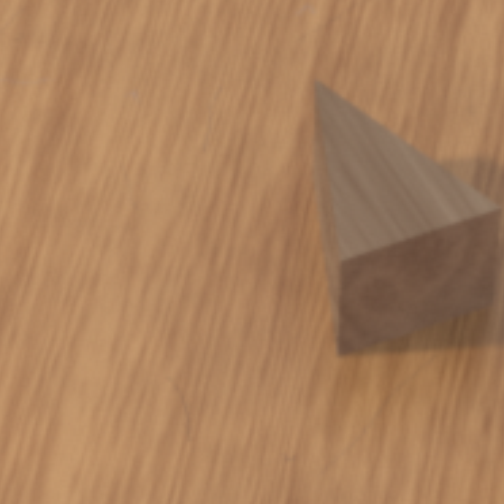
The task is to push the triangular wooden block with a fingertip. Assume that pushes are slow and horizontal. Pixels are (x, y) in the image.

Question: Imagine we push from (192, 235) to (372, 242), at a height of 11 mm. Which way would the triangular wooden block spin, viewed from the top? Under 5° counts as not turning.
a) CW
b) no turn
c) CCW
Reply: b
